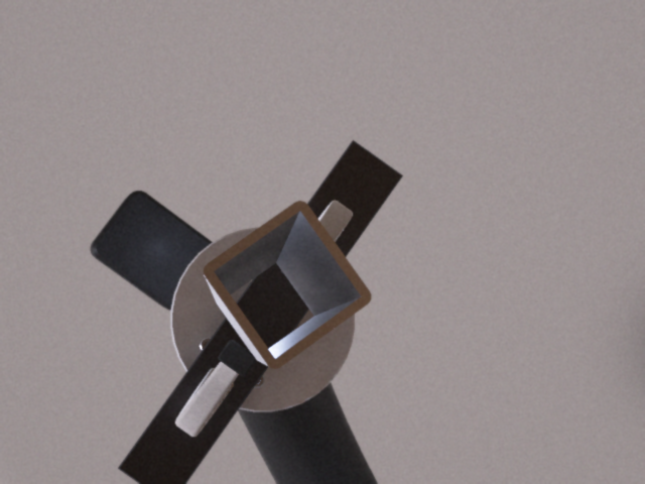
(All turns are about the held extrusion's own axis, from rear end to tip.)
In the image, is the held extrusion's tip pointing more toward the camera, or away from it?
Toward
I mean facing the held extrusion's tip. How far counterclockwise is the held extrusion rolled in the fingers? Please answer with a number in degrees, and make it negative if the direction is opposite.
-19
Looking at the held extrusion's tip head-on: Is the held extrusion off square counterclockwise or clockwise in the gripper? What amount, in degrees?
19° clockwise
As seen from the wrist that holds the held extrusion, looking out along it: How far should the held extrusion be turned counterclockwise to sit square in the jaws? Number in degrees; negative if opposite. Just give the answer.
-19
